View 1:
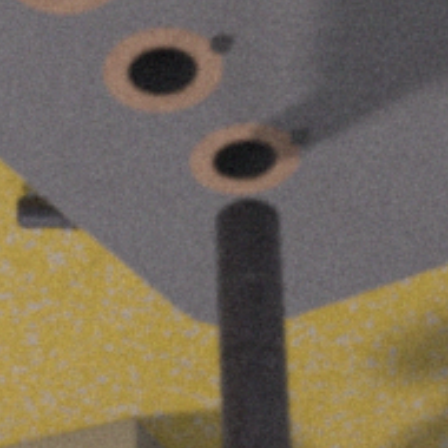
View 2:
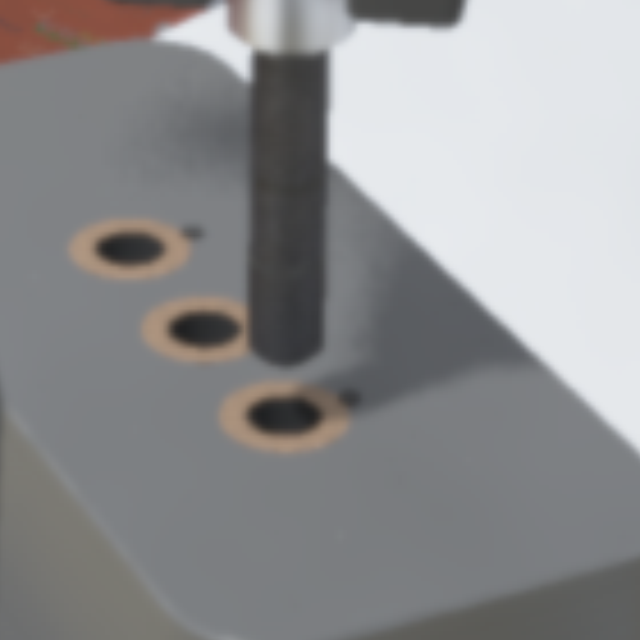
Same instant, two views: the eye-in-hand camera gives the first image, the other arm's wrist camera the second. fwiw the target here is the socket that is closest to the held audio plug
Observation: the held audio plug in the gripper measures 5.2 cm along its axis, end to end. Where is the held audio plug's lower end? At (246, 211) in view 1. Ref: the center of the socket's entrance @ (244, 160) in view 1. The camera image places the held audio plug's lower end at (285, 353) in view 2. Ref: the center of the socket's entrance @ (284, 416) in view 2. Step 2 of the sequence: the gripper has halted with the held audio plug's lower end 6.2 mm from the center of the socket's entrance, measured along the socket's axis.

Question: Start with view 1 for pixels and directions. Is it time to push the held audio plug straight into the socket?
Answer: Yes. It's lined up and straight, so push it straight in.
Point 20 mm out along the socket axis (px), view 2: (289, 205)
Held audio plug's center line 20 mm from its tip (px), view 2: (289, 137)
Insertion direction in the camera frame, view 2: [-0.02, 0.85, 0.52]
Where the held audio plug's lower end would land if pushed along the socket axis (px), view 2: (284, 416)
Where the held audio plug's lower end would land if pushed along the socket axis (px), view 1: (244, 160)
